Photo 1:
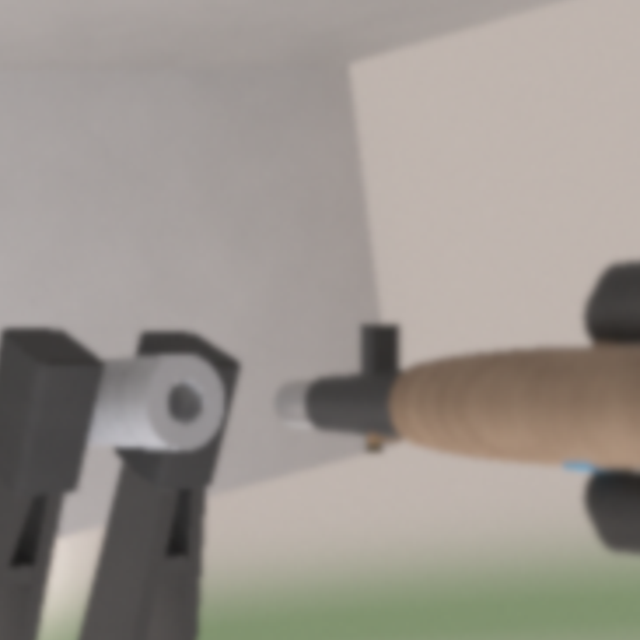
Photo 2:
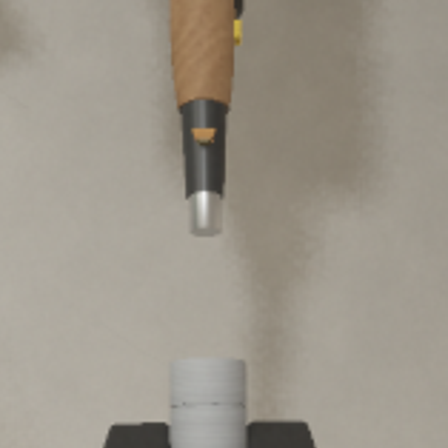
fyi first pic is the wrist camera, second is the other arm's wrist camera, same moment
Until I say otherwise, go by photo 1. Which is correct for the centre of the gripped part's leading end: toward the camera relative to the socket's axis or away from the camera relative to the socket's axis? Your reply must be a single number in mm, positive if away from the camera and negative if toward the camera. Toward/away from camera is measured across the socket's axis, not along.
0.0
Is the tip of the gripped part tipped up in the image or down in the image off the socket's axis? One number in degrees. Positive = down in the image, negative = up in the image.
0
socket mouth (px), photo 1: [185, 402]
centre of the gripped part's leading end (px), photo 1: [291, 403]
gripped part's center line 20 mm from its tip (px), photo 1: [431, 404]
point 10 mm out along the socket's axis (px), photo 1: [237, 403]
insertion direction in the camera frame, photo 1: [-0.46, 0.00, 0.89]
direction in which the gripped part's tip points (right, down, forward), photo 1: [-0.46, 0.00, 0.89]
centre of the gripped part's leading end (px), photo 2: [205, 232]
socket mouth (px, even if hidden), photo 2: [207, 363]
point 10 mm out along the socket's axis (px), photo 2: [206, 295]
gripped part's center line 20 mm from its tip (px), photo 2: [203, 101]
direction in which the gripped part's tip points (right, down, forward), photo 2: [0.02, 1.00, -0.09]
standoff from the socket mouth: 19.4 mm
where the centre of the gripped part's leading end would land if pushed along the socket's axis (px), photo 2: [207, 363]
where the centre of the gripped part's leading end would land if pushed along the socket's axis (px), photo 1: [185, 402]
